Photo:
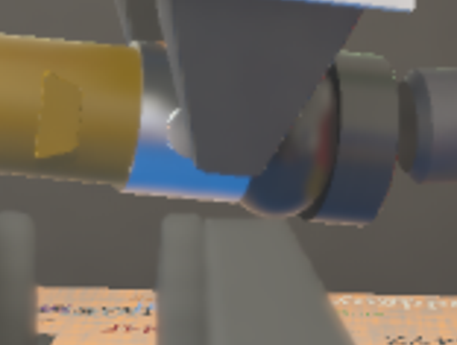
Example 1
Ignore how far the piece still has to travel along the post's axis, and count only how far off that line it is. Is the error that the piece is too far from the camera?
Yes

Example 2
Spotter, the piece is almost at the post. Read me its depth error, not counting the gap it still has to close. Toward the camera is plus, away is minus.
-4.2 mm

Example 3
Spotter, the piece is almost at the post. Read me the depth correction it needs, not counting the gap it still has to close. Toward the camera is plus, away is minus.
+4.2 mm

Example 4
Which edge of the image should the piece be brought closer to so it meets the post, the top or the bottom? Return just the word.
top

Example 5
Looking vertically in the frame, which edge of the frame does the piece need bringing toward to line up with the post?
The top edge

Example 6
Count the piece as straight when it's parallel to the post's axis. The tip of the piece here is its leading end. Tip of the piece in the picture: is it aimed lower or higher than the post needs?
lower

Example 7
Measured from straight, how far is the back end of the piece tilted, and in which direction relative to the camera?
4°, toward the camera

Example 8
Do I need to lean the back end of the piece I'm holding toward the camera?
No.
